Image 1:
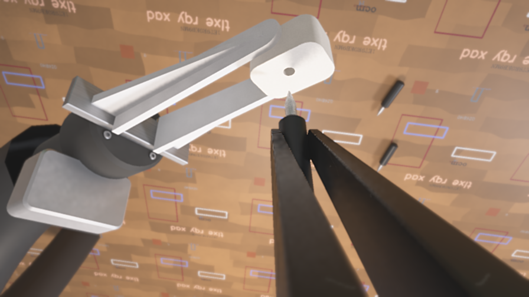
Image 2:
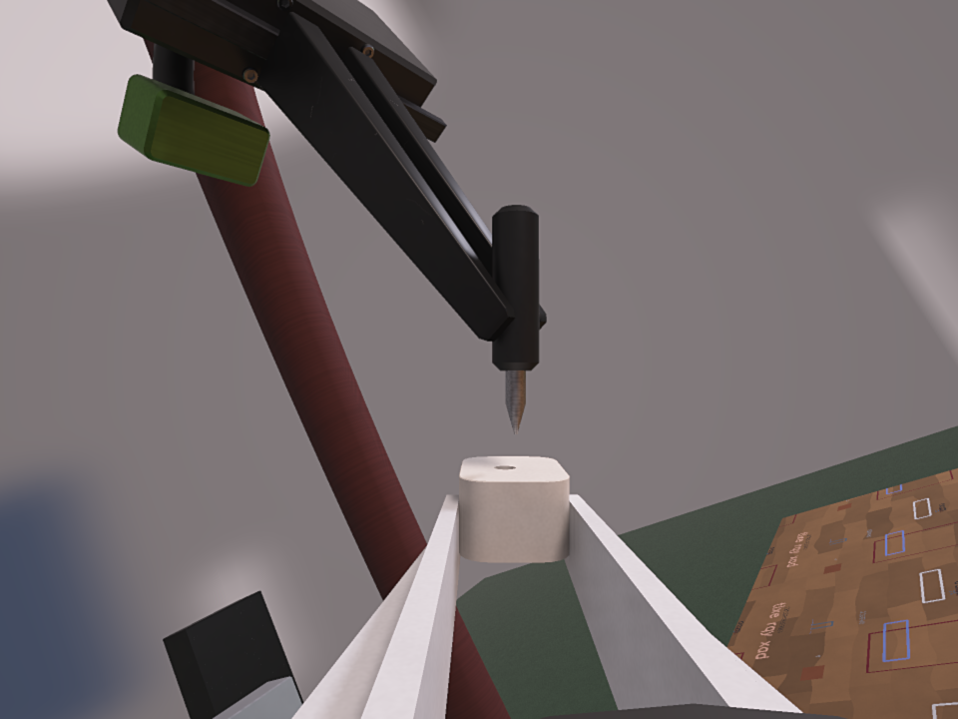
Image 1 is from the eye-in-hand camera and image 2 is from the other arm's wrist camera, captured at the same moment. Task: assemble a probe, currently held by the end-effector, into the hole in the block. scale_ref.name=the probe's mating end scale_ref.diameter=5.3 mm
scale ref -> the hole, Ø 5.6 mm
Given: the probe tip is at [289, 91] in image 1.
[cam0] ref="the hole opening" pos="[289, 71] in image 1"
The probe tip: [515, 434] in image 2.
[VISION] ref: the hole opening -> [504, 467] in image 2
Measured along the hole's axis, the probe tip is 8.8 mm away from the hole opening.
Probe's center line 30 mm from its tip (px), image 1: [294, 147]
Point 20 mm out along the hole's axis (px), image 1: [292, 105]
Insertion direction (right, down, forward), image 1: [-0.03, -0.87, 0.50]
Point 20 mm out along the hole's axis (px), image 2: [504, 389]
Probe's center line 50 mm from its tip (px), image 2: [515, 237]
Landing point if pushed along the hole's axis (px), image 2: [515, 469]
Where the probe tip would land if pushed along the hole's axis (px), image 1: [287, 76]

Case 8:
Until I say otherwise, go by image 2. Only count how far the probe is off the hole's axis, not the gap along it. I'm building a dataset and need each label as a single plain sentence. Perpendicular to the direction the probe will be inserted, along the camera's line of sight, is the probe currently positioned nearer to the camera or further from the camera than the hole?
It is positioned nearer to the camera.

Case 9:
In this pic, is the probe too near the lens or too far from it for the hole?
Too near

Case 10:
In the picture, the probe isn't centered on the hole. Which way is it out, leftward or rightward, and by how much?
Rightward, 2.8 mm

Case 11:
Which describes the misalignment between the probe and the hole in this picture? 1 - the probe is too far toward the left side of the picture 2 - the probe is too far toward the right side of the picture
2
